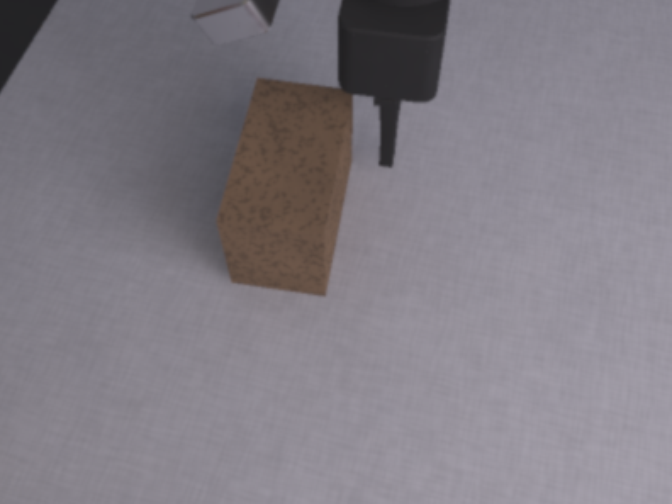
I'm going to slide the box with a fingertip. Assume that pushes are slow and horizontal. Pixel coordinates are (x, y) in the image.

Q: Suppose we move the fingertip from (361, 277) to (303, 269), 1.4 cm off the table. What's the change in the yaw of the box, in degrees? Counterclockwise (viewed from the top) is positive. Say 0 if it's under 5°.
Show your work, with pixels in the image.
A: In the image, it goes mostly left.
The center of mass is at (291, 187). Projected to the push's height, it's at (293, 207).
The push's line passes below the center of mass.
Pushing left, below the center of mass, turns it clockwise.
Answer: -15
